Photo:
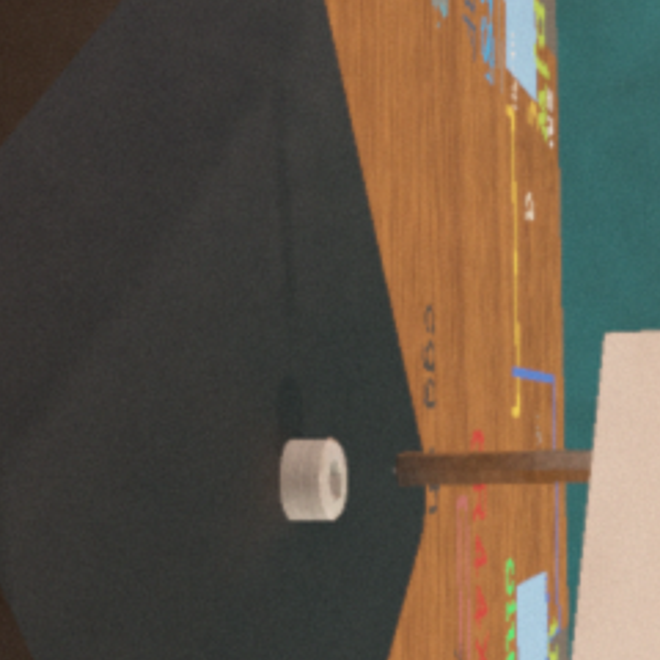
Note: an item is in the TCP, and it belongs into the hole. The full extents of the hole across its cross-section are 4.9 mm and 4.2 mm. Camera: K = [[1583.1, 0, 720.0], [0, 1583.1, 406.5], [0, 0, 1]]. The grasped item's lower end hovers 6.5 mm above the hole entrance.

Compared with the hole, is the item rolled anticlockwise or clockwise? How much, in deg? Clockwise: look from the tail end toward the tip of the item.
Hard to tell from this view: somewhere between 30° clockwise and 6° anticlockwise. A closer look or another angle would help.
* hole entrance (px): (335, 479)
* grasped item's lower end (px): (398, 469)
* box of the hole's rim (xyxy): [329, 459, 342, 499]
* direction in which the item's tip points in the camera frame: [-1.00, 0.02, 0.06]
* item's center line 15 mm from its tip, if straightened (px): (532, 466)
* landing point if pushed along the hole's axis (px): (341, 470)
